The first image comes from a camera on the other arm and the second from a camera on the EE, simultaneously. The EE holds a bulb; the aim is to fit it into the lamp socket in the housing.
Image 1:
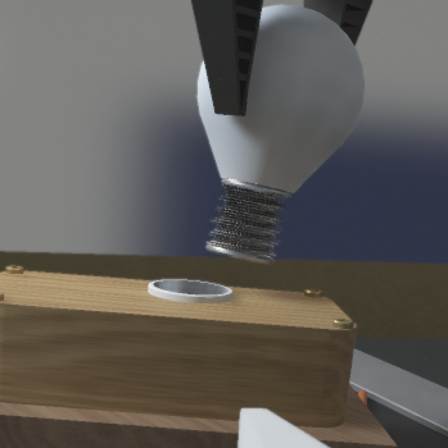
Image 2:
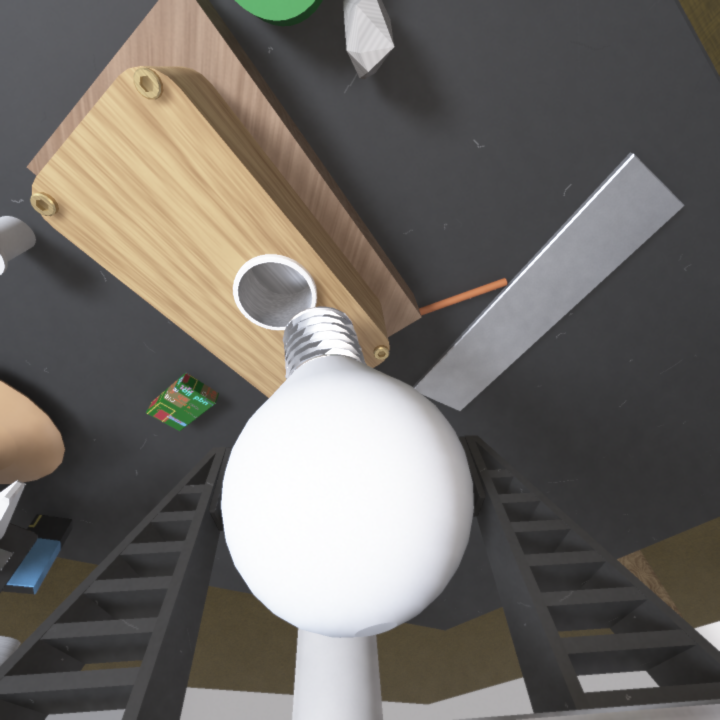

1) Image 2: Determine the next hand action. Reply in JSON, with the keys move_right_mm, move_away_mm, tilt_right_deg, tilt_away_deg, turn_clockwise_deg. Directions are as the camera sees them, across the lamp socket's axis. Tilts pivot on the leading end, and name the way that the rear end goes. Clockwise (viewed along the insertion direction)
{"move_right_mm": -17.2, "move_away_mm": -6.0, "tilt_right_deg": -9, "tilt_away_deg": -2, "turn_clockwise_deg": 0}
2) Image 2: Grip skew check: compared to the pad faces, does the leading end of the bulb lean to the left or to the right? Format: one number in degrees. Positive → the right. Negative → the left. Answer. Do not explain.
-8
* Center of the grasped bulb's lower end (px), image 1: x=239, y=257
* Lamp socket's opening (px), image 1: x=190, y=287
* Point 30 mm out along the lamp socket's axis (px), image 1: x=198, y=202
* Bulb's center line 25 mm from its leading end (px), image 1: x=256, y=188
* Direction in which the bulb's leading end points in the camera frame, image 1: [-0.22, 0.97, 0.13]
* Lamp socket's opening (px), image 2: x=275, y=296
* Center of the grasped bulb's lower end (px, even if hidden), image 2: x=319, y=334
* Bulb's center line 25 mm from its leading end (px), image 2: x=328, y=385
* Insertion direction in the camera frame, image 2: [-0.05, -0.62, 0.78]
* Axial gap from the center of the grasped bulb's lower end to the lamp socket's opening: 0.011 m
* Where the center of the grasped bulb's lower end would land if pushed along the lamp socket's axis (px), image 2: x=320, y=318
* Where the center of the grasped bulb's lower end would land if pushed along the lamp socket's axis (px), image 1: x=236, y=287
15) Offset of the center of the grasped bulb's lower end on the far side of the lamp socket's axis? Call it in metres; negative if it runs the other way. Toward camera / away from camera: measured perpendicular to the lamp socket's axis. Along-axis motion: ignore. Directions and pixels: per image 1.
0.009
